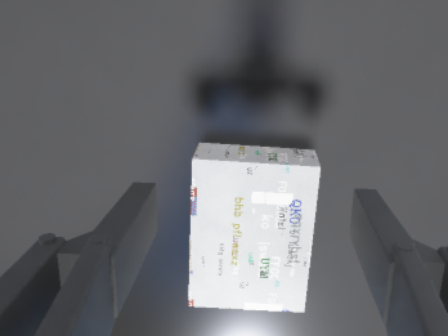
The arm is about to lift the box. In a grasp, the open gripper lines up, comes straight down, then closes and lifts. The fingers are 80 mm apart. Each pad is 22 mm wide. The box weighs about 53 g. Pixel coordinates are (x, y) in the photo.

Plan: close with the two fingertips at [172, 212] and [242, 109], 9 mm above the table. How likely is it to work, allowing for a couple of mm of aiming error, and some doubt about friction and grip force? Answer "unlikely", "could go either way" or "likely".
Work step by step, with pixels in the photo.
Way in: clear.
The fingers overlap it by 22 mm from their tips.
They meet a corner or a slope.
That's too steep for friction to hold.
Answer: unlikely
